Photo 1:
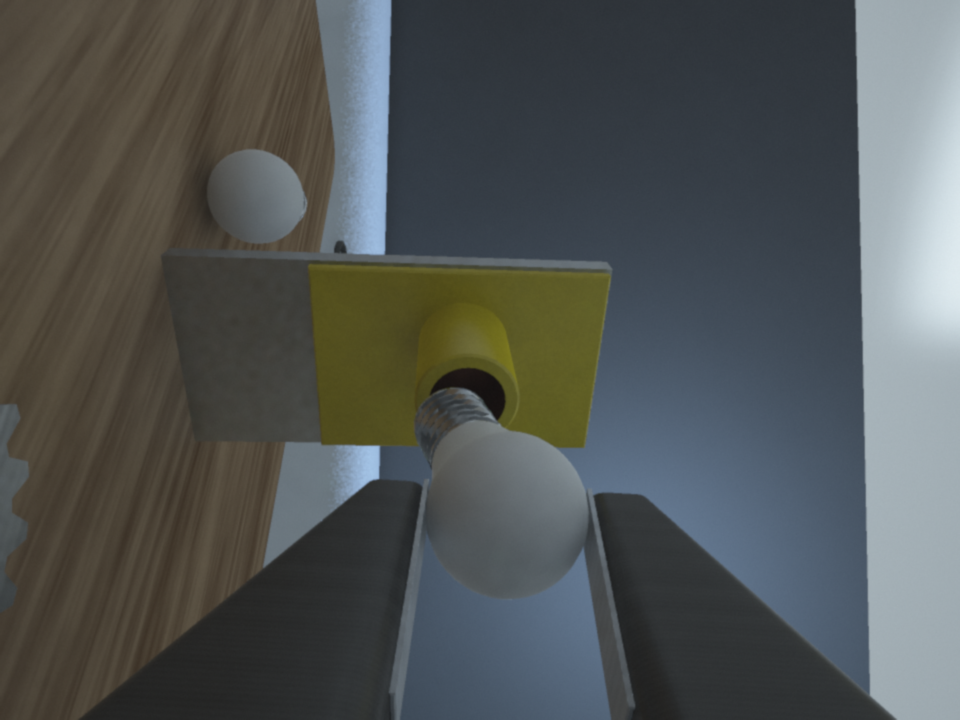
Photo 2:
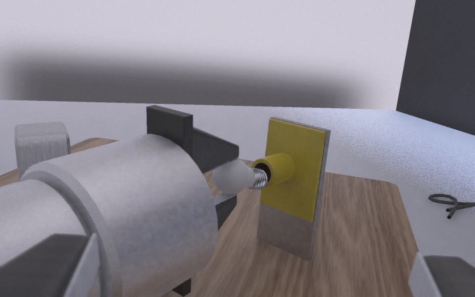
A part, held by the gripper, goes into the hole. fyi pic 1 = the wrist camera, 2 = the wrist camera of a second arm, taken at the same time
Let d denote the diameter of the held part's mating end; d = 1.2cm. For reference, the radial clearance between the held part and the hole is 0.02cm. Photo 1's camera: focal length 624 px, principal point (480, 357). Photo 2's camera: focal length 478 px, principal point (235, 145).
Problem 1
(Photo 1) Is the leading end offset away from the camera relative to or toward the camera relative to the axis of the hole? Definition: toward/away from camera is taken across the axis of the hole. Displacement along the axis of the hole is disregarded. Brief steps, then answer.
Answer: Photo 1: leading end at (449, 420), hole at (467, 401)
Photo 2: leading end at (259, 179), hole at (262, 173)
Let g be the gap along the axis, d the offset away from photo 1's camera, and s the offset to the right in photo 1
s ≈ -3.0 mm
In photo 1 it looks 2.7 mm out along the axis: 0.51 g + 0.86 d + 0.02 s = 2.7
In photo 2 it looks 2.6 mm out along the axis: 0.62 g - 0.71 d - 0.33 s = 2.6
Solving: g = 3.7 mm, d = 1.0 mm
Answer: away
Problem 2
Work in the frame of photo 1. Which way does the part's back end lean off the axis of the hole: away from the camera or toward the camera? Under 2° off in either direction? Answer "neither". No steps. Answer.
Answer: toward
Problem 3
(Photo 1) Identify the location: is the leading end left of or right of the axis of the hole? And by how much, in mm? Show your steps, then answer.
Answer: Leading end at (449, 420), hole at (467, 401)
Gap along the axis ≈ 3.7 mm
Pushed straight in, it lands at (449, 407)
Its miss has a component of 18.5 px left
Scale that way ≈ 6.21 px/mm
Offset = 18.5 / 6.21 = 3.0 mm
Answer: 3.0 mm left
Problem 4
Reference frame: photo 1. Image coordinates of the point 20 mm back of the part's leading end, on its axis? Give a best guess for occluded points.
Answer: (493, 491)
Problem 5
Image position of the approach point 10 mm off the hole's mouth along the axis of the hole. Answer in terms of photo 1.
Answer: (469, 436)
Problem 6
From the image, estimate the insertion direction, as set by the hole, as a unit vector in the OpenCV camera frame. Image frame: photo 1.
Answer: [-0.06, -0.45, 0.89]
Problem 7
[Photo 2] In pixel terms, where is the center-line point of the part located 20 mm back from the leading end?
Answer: (236, 176)
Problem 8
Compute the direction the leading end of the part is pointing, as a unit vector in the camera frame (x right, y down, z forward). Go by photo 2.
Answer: [0.65, 0.14, 0.75]
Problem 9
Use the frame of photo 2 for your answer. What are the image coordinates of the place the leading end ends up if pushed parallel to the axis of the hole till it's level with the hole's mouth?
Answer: (263, 178)
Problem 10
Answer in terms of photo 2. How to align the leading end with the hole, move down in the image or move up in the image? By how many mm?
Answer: 3.1 mm up
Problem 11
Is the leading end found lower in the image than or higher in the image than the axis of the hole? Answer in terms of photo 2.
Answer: lower
